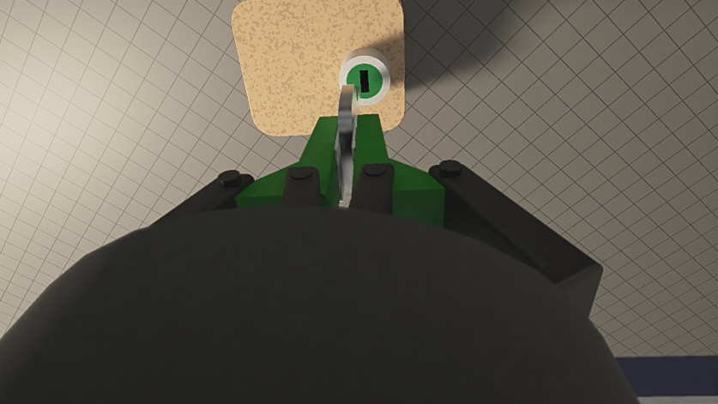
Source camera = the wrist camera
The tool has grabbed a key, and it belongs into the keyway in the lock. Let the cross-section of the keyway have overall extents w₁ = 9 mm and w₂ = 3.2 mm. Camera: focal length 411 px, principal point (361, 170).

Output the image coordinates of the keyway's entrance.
(364, 81)
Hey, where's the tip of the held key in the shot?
(356, 90)
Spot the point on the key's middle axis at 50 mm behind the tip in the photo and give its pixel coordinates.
(349, 153)
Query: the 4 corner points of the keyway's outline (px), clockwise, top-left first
(359, 70), (367, 69), (369, 92), (361, 92)
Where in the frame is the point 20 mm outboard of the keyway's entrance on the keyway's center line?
(362, 100)
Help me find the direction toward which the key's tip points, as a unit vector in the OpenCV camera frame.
[0.03, -0.51, 0.86]
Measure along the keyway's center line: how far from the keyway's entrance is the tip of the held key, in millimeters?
6.5 mm
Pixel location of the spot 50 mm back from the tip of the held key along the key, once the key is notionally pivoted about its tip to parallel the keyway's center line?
(347, 153)
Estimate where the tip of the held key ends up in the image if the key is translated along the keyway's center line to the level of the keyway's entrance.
(356, 84)
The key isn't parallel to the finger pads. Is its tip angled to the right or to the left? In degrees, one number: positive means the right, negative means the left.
0
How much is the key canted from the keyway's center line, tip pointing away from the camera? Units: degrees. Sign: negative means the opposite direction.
0
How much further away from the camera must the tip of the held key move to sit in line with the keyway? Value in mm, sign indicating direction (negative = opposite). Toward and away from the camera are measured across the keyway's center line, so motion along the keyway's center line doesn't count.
-1.6
